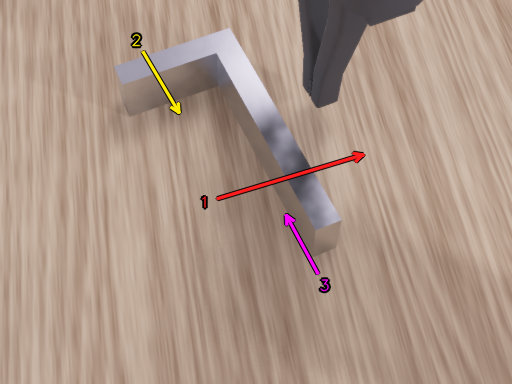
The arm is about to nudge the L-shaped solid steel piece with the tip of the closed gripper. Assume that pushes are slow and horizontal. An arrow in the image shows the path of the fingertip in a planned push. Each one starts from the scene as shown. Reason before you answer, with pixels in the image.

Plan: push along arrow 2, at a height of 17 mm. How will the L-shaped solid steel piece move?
Center of mass: (238, 119)
Path: (143, 52) to (178, 112)
Looking along the push, its line passes 29 mm right of the center of mass.
Pushing on the right turns it counterclockwise.
Answer: It slides, and turns counterclockwise by about 15° (seen from above).

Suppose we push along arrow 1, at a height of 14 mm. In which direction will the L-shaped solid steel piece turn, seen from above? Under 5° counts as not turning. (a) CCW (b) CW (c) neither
Center of mass: (238, 119)
Path: (217, 198) to (362, 154)
Looking along the push, its line passes 47 mm right of the center of mass.
Pushing on the right turns it counterclockwise.
Answer: a
